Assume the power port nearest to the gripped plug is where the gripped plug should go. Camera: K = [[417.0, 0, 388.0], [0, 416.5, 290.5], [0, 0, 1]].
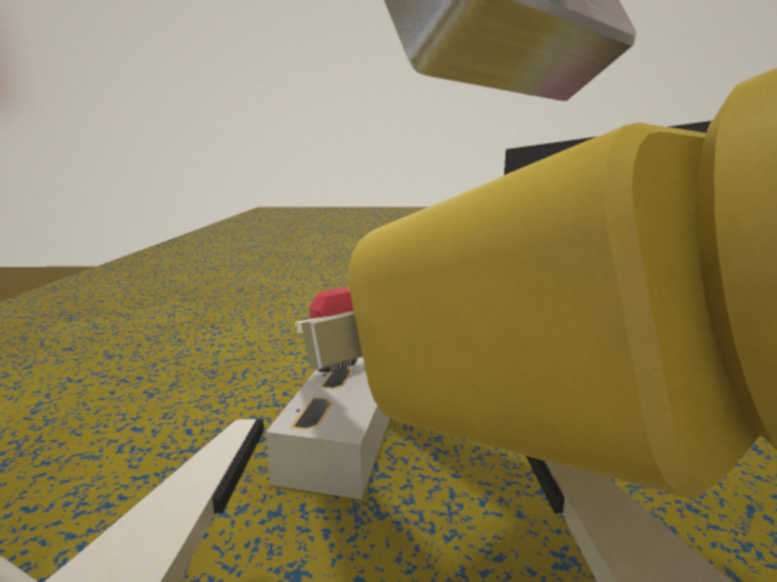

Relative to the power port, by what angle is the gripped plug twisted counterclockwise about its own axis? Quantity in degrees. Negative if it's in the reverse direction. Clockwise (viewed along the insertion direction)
-42

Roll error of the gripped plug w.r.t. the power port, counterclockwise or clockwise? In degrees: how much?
42° clockwise
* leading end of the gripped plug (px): (338, 365)
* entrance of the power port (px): (338, 376)
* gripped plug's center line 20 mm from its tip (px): (336, 328)
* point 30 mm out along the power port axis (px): (336, 320)
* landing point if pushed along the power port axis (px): (338, 375)
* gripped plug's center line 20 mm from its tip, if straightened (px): (336, 328)
